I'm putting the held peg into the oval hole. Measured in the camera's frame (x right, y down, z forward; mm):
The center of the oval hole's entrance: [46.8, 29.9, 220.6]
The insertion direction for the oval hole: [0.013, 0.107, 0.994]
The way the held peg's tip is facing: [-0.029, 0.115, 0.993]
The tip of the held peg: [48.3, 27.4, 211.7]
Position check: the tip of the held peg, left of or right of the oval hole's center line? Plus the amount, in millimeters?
Right, 1.6 mm
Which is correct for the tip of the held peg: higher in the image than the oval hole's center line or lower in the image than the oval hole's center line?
Higher
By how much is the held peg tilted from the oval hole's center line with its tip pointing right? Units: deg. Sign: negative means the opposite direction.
-2
